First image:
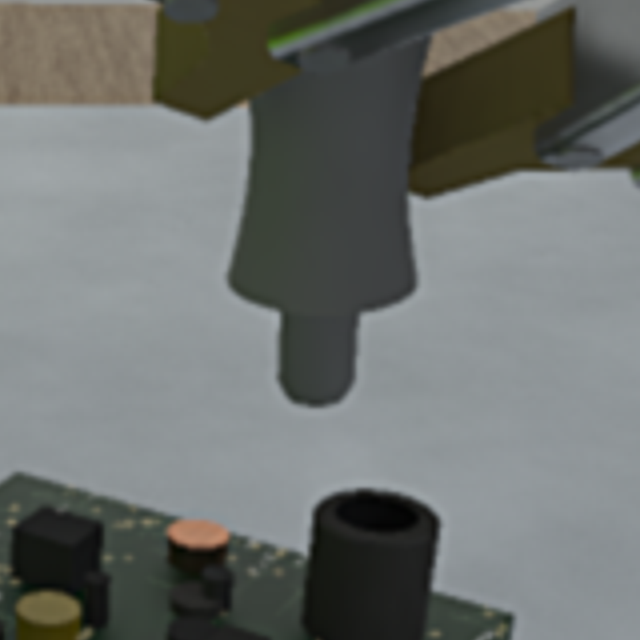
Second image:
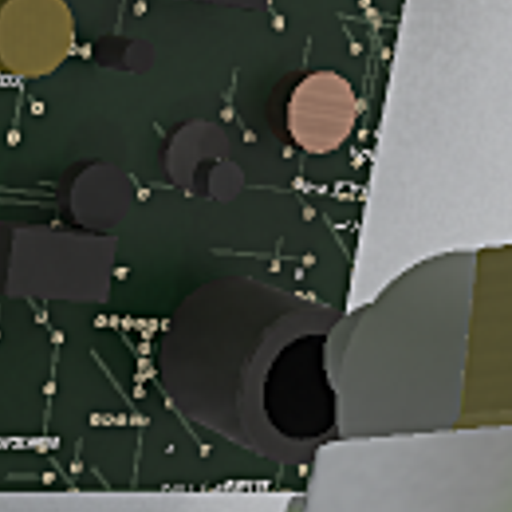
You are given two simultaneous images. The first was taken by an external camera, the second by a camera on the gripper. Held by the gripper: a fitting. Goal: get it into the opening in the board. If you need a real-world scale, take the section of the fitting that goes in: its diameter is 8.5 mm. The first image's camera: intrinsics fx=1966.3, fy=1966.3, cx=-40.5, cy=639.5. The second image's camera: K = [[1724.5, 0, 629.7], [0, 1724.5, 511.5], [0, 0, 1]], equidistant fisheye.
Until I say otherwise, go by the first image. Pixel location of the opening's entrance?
(377, 514)
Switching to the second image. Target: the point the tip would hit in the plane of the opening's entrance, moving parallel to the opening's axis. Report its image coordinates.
(258, 311)
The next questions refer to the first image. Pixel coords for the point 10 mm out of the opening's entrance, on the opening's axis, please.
(387, 434)
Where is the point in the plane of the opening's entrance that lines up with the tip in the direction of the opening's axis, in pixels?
(300, 521)
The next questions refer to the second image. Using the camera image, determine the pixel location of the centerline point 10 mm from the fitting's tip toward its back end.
(429, 377)
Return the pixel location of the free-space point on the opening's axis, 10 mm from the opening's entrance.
(374, 415)
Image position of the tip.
(360, 351)
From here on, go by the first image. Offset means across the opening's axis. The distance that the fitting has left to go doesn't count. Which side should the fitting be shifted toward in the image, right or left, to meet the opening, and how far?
Right, 8.4 mm
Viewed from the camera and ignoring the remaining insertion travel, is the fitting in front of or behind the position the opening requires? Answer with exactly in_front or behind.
in_front
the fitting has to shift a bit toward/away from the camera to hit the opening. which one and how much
away, 4.0 mm
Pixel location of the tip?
(315, 394)
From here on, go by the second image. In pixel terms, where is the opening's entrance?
(309, 387)
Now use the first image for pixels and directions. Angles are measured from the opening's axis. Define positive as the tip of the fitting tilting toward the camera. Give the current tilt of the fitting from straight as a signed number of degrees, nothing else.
-3
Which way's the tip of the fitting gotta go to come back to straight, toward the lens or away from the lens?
Toward
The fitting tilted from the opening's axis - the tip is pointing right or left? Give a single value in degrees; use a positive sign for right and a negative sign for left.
3
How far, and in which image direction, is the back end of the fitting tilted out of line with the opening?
3° to the left
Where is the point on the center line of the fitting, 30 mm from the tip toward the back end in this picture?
(330, 126)
